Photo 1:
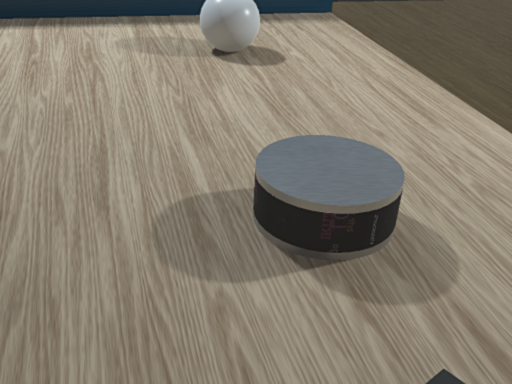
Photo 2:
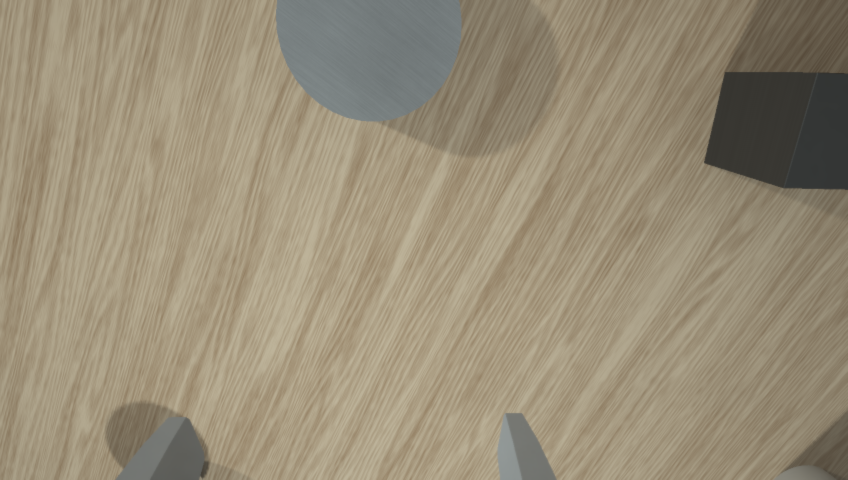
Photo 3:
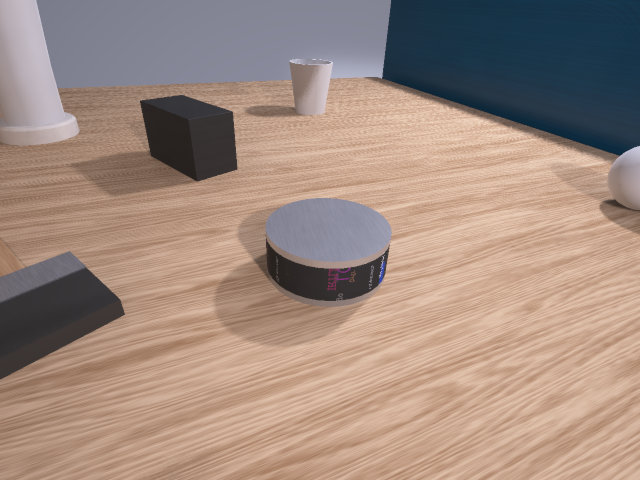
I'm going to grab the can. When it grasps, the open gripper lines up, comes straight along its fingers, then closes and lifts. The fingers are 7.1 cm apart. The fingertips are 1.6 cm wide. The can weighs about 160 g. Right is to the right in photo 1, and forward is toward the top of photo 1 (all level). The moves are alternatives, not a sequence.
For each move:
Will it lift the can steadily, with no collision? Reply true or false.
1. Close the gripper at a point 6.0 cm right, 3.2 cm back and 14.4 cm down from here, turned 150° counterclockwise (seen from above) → false
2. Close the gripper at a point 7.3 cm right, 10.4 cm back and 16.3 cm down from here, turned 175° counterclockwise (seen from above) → false
